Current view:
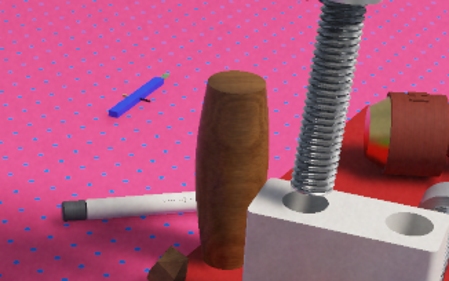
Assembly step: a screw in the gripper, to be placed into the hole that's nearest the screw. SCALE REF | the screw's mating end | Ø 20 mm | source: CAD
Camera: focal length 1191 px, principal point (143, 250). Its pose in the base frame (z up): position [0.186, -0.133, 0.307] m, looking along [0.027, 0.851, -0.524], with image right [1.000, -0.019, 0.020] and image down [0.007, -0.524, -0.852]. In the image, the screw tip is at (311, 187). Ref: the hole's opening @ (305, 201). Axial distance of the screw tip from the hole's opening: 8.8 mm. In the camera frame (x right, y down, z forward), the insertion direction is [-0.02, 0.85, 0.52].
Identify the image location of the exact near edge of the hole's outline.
(304, 213)
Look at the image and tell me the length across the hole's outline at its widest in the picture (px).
47 px
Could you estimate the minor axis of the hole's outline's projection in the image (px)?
22 px
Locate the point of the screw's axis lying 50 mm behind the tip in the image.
(330, 82)
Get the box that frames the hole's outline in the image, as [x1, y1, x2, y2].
[282, 190, 328, 213]
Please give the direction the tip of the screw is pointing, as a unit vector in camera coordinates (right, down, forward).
[-0.10, 0.88, 0.46]
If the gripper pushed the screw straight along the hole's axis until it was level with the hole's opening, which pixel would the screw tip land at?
(309, 204)
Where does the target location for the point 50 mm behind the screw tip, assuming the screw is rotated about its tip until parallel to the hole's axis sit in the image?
(322, 85)
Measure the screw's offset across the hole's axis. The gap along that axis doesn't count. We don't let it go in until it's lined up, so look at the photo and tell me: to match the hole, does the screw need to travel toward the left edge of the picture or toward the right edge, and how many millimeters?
Toward the left edge, 2 mm
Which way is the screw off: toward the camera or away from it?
Toward the camera, 2 mm.
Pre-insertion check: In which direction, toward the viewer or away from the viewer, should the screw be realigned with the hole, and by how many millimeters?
Away from the viewer, 2 mm
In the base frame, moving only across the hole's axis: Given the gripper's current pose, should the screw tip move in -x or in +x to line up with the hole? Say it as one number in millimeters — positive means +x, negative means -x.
-2
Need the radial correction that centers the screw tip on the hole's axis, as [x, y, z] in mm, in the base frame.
[-1.6, 2.6, 0.0]
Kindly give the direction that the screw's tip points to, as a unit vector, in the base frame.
[-0.08, -0.07, -0.99]
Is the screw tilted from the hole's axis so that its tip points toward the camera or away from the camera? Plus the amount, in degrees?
toward, 5 deg
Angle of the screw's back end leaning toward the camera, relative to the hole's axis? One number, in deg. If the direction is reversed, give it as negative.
-5
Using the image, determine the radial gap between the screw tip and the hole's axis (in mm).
3 mm
